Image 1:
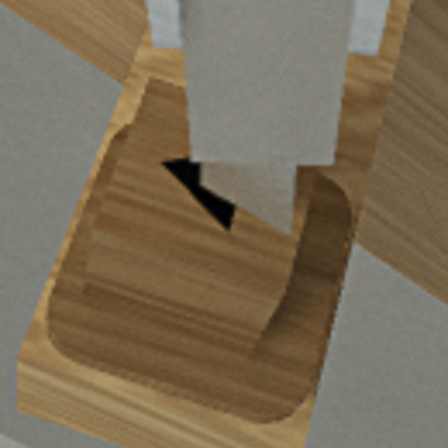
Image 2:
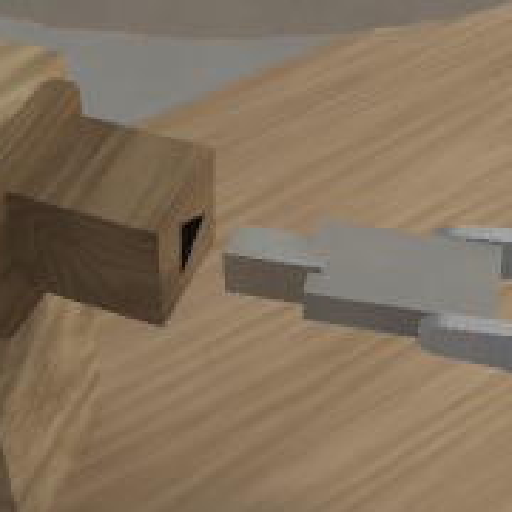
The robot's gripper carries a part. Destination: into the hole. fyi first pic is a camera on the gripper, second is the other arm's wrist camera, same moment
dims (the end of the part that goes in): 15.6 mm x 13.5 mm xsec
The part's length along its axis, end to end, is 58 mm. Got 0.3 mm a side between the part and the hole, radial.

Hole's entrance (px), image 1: (214, 179)
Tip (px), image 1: (261, 189)
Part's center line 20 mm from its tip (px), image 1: (263, 123)
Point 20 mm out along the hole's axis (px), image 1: (233, 124)
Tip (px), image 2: (227, 255)
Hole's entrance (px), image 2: (188, 238)
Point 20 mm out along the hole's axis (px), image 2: (269, 261)
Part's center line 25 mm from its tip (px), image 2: (340, 273)
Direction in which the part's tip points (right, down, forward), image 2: [-0.97, -0.17, 0.18]
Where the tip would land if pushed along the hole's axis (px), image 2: (175, 241)
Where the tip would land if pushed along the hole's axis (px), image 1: (247, 221)

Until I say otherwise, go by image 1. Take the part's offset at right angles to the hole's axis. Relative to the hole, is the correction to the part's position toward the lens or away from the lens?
Away from the lens

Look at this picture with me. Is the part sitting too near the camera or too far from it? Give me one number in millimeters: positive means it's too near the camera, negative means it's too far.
+4.7 mm

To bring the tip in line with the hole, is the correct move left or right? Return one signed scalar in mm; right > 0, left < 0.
-7.5

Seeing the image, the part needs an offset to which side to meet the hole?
The left

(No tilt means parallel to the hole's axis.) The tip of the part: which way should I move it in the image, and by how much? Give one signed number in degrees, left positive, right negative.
10°

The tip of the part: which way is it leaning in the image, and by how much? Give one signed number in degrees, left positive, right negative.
-10°

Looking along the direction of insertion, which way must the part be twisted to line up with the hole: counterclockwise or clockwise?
clockwise

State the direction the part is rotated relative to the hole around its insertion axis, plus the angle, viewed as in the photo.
counterclockwise, 13°
